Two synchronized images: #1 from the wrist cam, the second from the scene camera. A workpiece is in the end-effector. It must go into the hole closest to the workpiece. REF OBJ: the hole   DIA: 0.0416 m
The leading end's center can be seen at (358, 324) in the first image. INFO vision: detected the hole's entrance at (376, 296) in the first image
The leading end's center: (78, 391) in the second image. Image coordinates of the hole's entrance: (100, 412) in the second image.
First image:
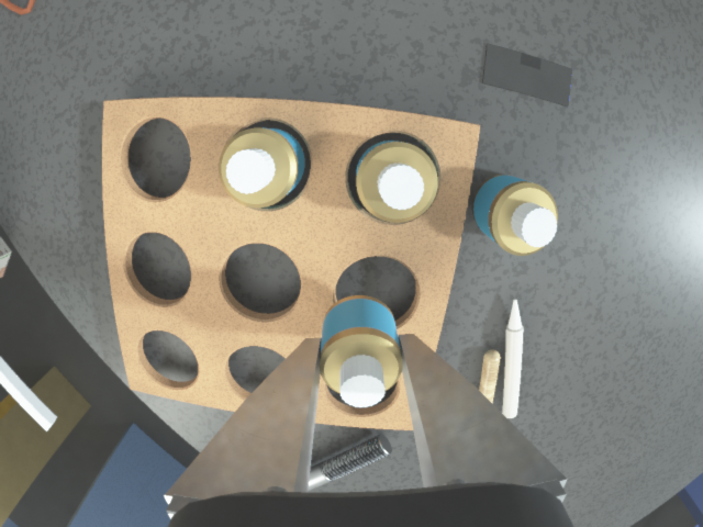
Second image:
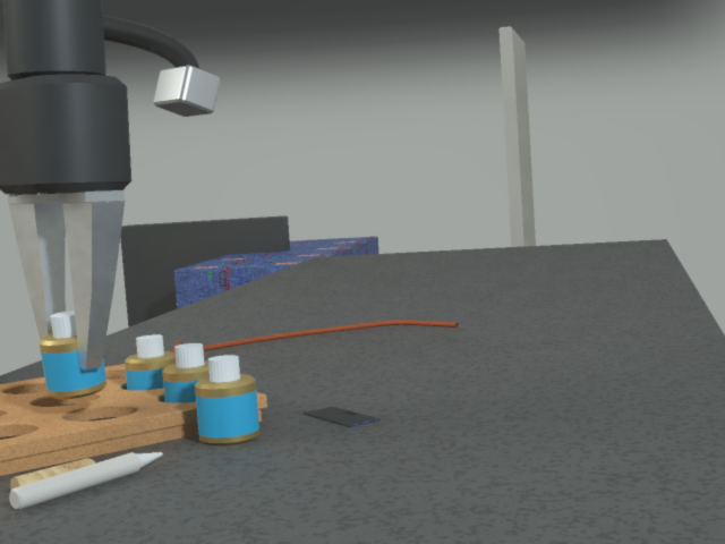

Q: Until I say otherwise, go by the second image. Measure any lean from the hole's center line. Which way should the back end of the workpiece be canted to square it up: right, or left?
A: It should be canted right.
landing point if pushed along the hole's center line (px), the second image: (80, 413)
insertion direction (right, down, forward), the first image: [0.01, -0.33, 0.94]
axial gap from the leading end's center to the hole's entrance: 12.8 mm
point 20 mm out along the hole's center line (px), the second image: (97, 378)
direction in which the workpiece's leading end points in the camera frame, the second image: [0.12, 0.98, 0.17]
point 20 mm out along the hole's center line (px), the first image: (378, 315)
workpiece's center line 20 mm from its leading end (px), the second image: (72, 358)
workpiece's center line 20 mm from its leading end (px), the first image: (360, 349)
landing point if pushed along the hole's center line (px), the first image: (358, 312)

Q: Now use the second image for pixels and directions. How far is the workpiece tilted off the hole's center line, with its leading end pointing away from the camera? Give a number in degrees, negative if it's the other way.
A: 3

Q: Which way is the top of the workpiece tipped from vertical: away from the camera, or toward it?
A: toward

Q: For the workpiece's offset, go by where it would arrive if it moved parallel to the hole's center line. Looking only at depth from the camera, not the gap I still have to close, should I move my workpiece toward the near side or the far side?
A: Toward the near side.
